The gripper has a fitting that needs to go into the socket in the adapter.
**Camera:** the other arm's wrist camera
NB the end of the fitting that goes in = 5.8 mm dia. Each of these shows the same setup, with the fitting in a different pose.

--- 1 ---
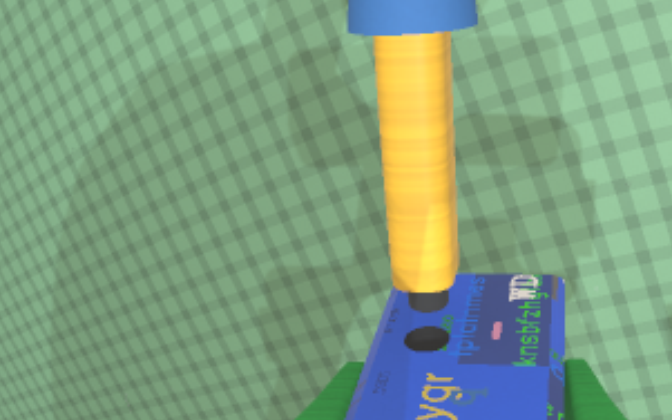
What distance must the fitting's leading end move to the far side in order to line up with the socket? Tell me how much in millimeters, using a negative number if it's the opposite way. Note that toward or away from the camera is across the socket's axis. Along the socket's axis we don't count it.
-3.5
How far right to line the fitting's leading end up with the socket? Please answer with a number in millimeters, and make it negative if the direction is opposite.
-0.7
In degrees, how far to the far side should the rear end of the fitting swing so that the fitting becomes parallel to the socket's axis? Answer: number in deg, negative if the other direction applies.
-3
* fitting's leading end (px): (428, 303)
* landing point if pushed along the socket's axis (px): (430, 324)
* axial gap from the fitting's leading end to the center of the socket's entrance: 3.7 mm

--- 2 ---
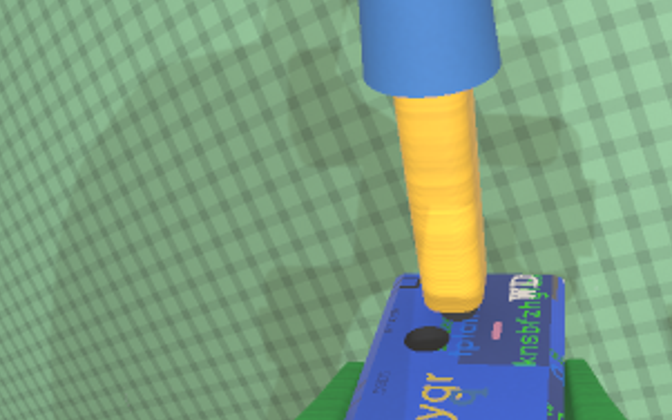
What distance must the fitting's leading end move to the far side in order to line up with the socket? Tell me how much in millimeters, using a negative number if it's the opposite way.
-6.2
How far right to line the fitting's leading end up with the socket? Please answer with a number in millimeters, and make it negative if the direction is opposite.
-5.0
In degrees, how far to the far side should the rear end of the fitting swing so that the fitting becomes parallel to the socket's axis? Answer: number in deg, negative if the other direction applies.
+11
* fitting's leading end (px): (458, 308)
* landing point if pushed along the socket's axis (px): (459, 312)
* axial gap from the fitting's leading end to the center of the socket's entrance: 0.7 mm

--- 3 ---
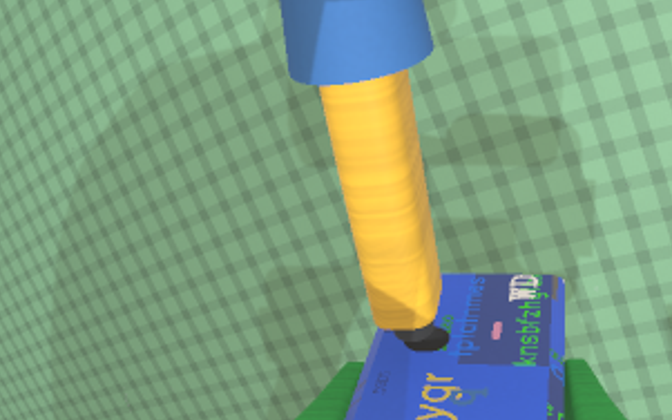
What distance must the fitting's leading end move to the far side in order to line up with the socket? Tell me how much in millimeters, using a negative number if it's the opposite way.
+1.8
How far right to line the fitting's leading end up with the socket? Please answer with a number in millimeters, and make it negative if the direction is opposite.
+1.6
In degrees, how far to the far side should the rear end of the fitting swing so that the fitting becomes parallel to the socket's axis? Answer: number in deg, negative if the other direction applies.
+6
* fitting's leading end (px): (414, 329)
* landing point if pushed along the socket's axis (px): (416, 347)
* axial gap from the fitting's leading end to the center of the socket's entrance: 3.1 mm

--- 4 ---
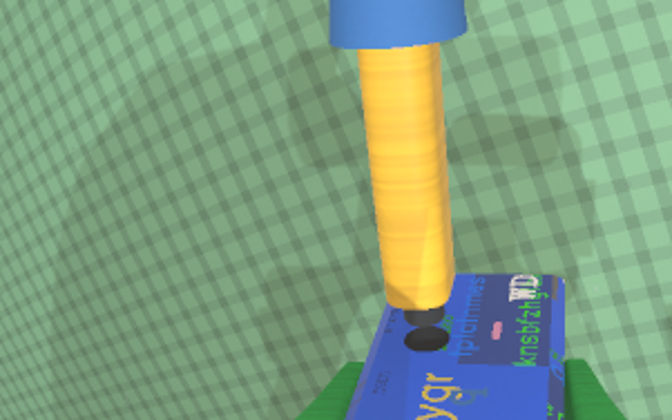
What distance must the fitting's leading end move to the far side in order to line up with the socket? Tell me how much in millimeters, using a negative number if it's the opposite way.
0.0
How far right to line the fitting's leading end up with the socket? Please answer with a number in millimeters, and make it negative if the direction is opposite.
0.0
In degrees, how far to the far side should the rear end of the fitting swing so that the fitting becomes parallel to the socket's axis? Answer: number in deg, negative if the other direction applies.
0
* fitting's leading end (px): (424, 316)
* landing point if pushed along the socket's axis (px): (427, 338)
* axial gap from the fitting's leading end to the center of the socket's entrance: 3.8 mm

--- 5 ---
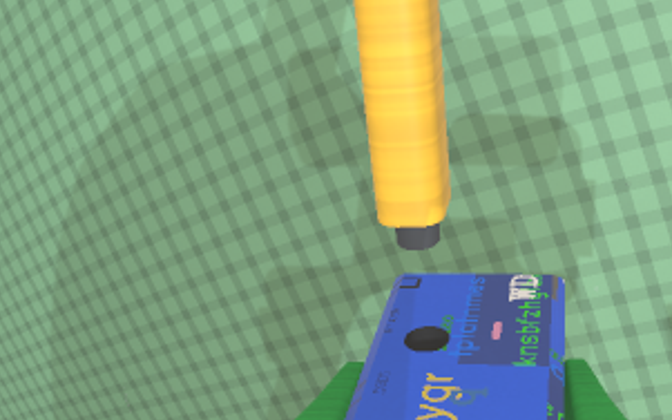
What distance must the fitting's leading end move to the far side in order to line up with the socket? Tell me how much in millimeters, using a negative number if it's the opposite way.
0.0
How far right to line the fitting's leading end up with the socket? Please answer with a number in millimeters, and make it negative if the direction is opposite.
-0.2
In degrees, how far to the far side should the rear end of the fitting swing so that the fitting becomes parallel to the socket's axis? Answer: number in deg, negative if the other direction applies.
0
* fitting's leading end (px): (418, 240)
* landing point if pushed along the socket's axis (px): (428, 338)
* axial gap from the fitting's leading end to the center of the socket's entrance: 15.6 mm

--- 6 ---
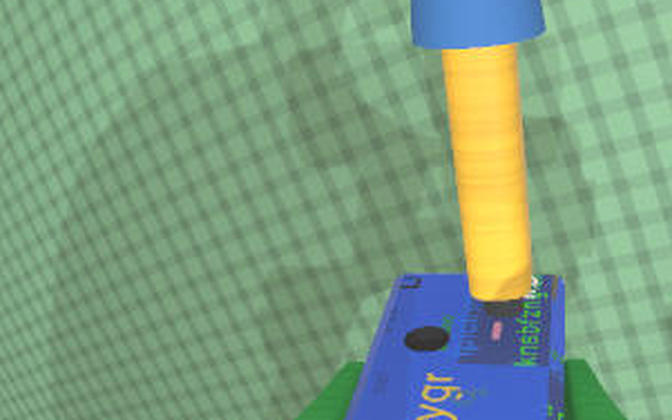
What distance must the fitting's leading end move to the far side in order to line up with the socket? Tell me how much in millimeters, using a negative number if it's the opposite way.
-2.7
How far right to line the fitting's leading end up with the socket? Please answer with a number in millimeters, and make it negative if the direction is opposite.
-11.3
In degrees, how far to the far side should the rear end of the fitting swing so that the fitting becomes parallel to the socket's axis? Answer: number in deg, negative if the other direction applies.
0
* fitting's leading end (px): (504, 307)
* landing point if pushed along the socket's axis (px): (504, 323)
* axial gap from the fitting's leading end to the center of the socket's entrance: 2.6 mm

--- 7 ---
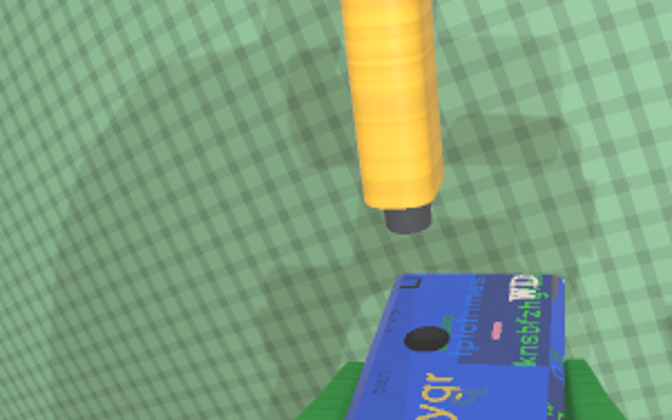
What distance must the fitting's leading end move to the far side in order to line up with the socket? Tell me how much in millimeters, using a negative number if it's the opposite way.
+4.1
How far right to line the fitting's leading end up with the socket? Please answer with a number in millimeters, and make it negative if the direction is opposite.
+0.8
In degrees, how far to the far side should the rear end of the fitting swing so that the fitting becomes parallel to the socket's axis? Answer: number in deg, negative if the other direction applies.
0
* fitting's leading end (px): (409, 224)
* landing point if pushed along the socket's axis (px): (423, 356)
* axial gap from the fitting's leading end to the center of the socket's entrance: 20.1 mm

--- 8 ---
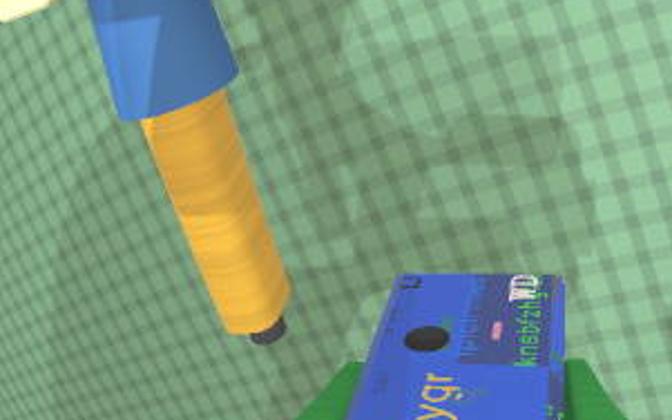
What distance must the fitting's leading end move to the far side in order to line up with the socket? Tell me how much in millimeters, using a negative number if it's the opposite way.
-8.3
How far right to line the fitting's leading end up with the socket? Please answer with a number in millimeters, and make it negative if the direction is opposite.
+22.6
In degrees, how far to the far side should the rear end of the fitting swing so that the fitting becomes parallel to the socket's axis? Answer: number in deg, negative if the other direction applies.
+4
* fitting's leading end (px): (268, 333)
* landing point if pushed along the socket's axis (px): (269, 336)
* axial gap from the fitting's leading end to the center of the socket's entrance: 0.5 mm
